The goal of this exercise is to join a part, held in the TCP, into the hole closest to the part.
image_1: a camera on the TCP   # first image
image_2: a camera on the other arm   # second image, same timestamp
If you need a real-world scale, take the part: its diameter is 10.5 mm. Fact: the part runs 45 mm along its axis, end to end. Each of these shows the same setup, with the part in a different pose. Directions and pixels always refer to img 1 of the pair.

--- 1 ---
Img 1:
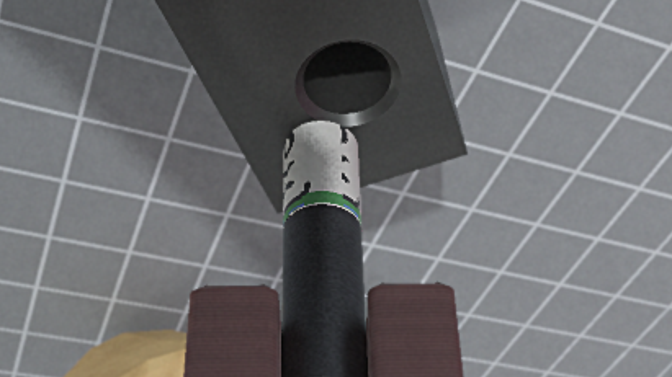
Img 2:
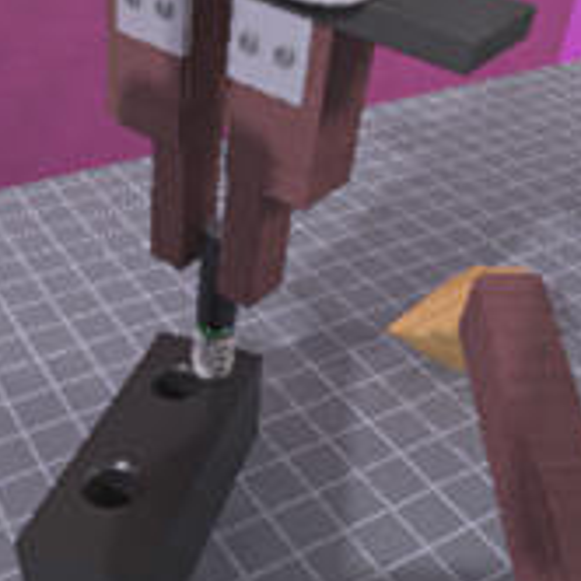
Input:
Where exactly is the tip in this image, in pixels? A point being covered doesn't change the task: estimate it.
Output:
[321, 147]
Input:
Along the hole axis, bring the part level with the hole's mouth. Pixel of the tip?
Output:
[320, 144]
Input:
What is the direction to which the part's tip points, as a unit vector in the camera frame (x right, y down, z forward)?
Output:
[-0.05, -0.82, 0.58]

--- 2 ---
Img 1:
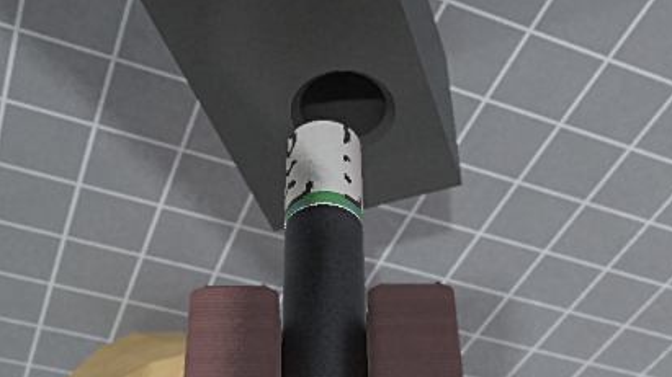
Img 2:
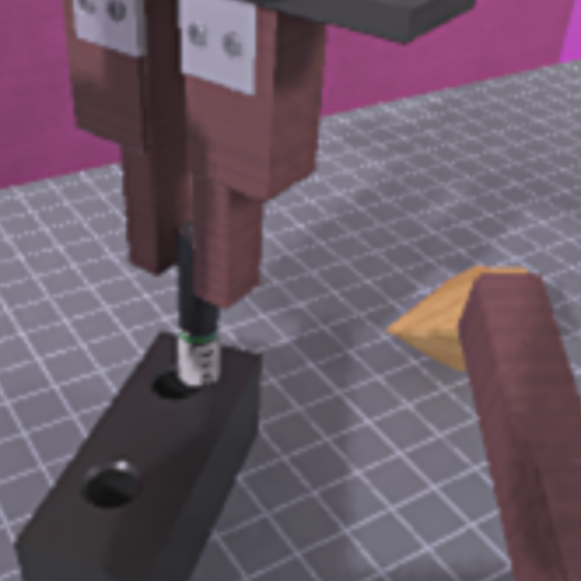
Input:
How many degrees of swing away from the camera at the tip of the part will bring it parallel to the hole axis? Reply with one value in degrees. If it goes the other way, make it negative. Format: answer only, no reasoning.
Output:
0.1
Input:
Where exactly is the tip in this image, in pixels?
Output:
[323, 147]
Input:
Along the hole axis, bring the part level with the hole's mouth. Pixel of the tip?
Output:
[323, 146]
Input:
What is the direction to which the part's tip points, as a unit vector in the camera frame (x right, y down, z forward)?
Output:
[-0.04, -0.82, 0.58]

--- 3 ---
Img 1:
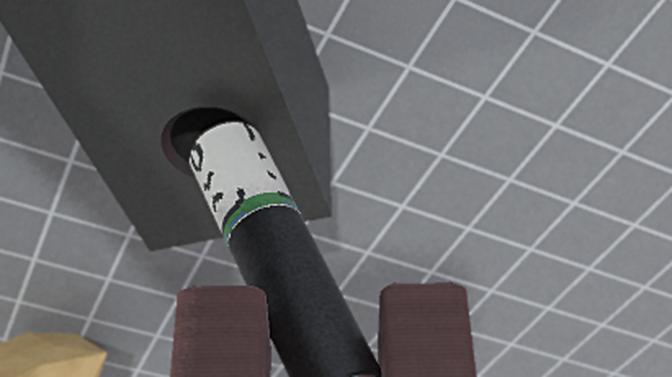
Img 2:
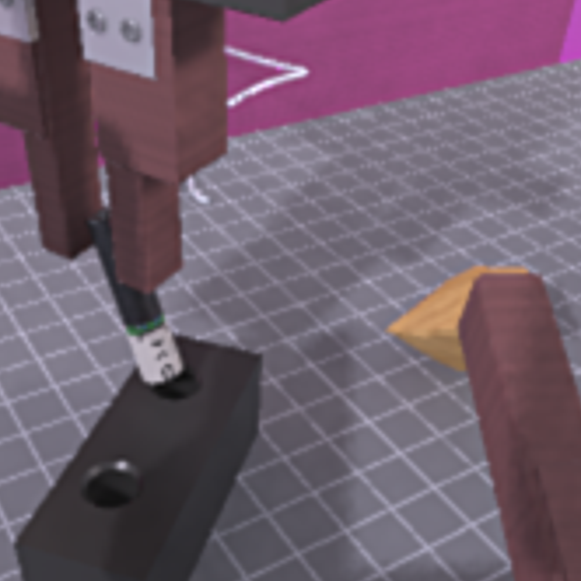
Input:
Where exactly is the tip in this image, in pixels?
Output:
[225, 150]
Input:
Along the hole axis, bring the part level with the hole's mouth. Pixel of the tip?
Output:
[226, 132]
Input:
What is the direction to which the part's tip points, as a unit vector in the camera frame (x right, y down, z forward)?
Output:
[-0.41, -0.78, 0.47]

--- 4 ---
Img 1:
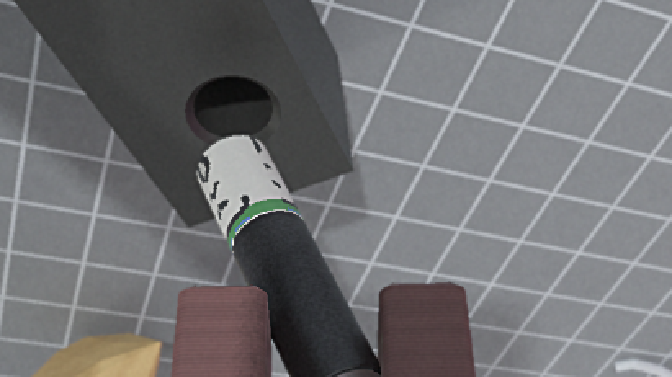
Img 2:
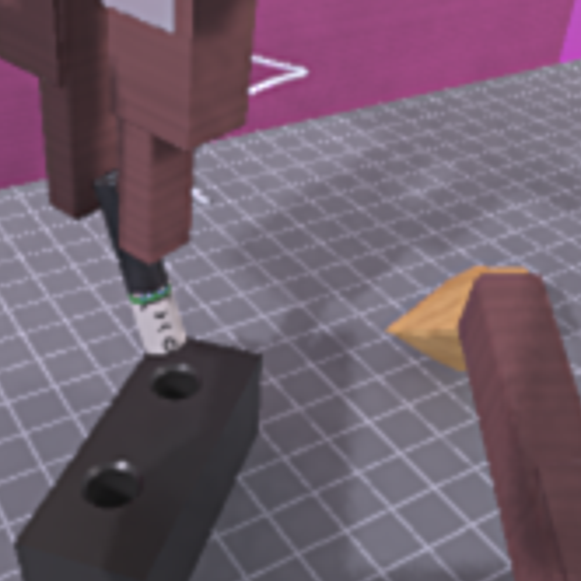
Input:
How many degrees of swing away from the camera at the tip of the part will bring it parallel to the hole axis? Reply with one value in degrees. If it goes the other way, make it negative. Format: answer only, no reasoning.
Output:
-2.9
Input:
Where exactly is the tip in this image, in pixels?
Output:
[232, 164]
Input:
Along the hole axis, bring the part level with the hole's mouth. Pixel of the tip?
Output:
[229, 96]
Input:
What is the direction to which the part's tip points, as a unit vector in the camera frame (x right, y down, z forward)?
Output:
[-0.39, -0.74, 0.55]

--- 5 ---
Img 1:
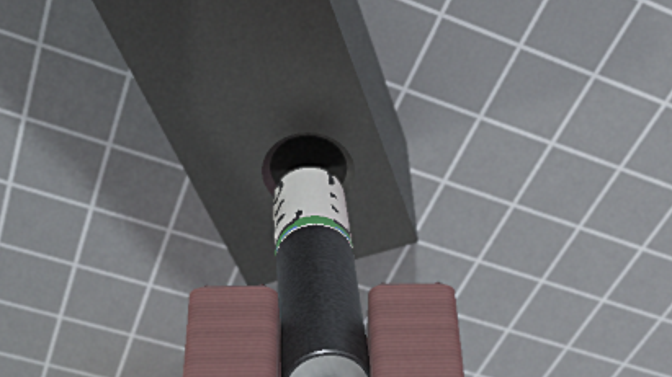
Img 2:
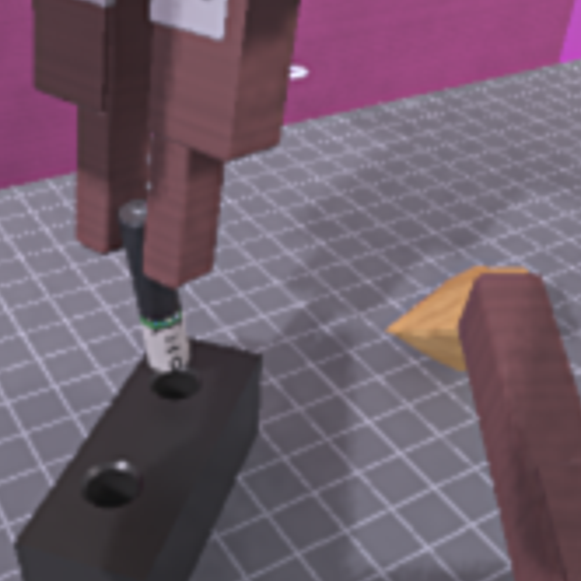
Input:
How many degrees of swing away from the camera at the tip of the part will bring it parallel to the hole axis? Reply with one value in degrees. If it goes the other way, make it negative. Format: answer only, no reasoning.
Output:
-6.6
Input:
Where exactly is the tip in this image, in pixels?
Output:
[309, 198]
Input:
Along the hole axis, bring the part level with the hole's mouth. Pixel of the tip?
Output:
[309, 162]
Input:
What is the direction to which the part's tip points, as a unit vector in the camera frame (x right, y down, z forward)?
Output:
[-0.11, -0.63, 0.77]
